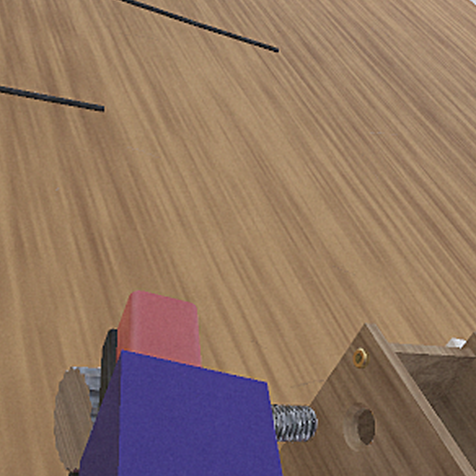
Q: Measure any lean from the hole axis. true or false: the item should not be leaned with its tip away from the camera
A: true
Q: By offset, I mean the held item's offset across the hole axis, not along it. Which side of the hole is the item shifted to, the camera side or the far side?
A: The camera side, 0.9 mm.
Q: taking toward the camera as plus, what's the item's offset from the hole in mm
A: +0.9 mm
